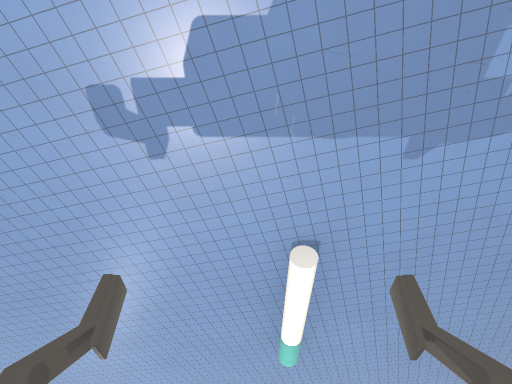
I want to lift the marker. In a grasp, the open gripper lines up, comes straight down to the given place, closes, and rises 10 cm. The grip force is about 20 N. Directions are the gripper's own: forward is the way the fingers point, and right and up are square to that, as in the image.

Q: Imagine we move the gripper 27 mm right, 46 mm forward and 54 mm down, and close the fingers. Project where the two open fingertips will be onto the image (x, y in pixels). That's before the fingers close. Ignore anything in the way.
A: (217, 263) and (392, 263)

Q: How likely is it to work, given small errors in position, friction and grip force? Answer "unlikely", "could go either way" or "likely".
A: likely
